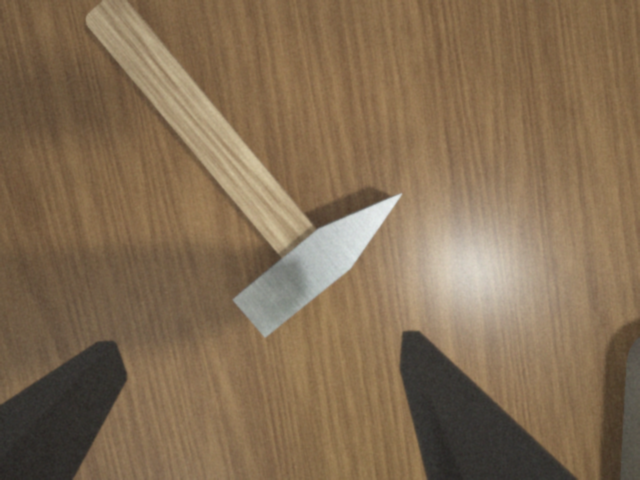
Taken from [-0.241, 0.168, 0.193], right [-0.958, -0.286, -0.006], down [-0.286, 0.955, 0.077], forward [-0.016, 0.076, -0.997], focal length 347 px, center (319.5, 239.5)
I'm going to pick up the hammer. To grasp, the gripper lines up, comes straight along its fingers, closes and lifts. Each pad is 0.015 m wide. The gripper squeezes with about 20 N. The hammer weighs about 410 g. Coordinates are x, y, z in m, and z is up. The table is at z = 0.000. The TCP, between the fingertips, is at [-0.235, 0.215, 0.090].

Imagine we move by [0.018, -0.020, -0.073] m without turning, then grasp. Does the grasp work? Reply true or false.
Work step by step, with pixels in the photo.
Open fingertips: [178, 253] and [345, 247]
Their height above the table: 0.017 m
Way in: a finger hits the hammer at [350, 267].
Answer: false
